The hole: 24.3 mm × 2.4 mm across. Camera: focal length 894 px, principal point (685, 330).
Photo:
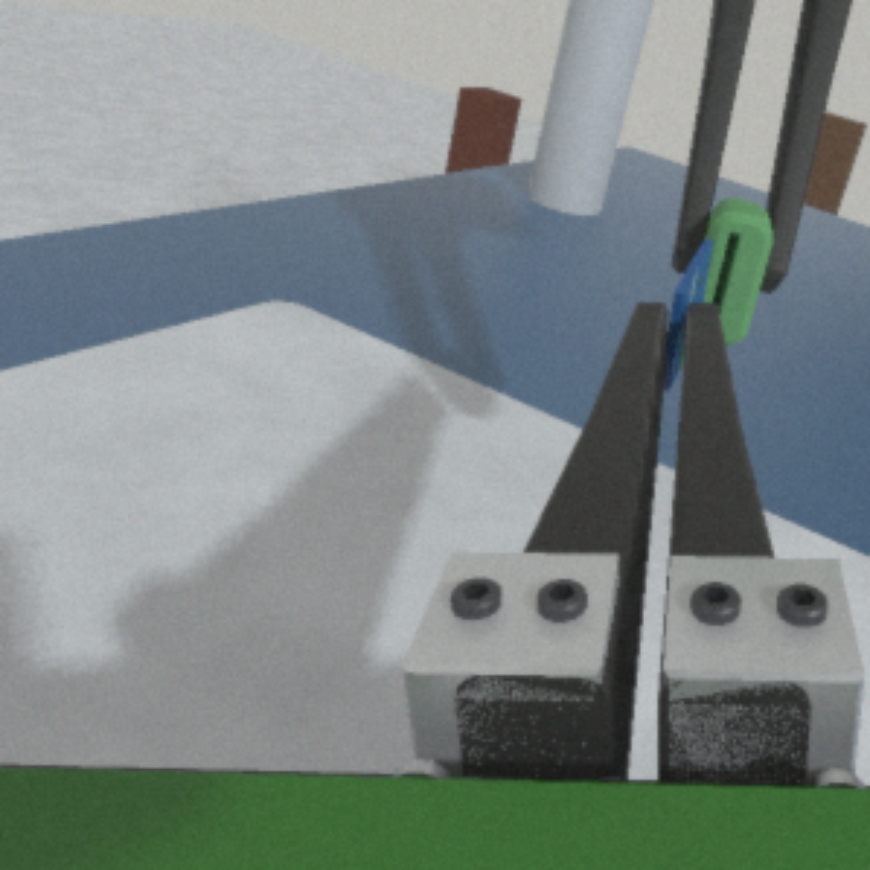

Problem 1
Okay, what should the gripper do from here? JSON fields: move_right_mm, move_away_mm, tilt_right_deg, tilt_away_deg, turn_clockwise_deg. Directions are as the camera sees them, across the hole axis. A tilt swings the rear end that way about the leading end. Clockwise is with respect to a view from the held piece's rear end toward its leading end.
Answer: {"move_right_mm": 5.0, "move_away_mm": 0.3, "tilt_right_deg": 11, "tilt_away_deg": -4, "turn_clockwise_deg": 4}
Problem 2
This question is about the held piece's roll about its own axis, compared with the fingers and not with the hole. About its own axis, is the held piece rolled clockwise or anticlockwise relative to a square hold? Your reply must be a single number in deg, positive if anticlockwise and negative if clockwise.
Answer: -8
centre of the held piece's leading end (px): (701, 285)
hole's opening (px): (722, 281)
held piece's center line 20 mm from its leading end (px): (683, 319)
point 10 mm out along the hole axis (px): (723, 294)
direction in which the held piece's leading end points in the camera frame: [0.22, -0.42, 0.88]
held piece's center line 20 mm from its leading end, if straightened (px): (701, 314)
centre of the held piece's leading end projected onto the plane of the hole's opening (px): (701, 280)
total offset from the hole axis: 5 mm
